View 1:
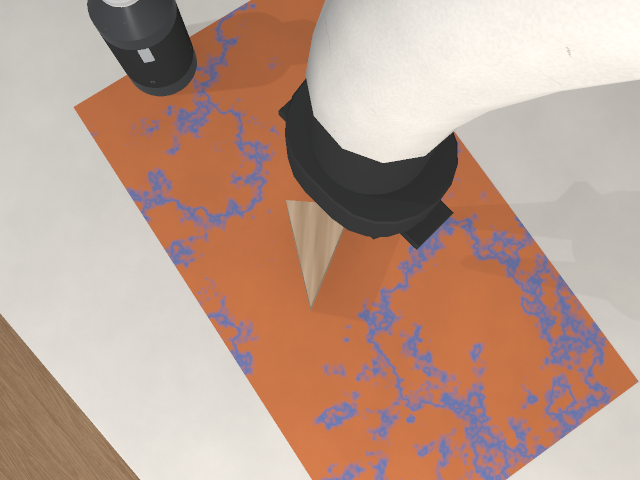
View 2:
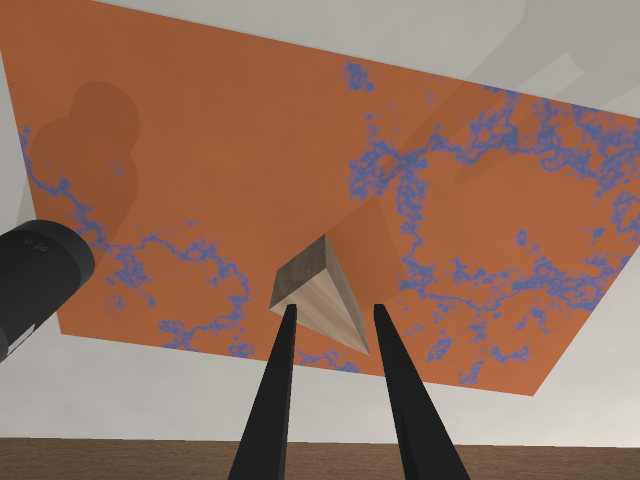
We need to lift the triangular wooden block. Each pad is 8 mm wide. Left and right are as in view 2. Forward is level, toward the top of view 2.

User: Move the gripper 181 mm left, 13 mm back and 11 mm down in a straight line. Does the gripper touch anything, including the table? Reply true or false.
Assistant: true
